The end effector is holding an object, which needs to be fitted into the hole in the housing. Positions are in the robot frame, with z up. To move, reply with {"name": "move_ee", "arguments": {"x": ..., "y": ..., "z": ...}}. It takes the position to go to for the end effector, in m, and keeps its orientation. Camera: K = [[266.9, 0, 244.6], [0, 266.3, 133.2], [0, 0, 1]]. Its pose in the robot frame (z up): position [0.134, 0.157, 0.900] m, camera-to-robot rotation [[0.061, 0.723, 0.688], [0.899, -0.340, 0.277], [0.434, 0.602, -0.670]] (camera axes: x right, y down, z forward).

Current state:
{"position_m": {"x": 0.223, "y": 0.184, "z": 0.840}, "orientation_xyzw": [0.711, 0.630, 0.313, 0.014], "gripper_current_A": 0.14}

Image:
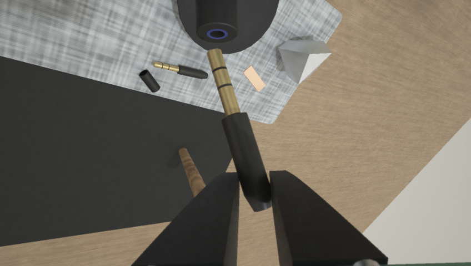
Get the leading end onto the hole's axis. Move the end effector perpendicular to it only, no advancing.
{"name": "move_ee", "arguments": {"x": 0.225, "y": 0.186, "z": 0.839}}
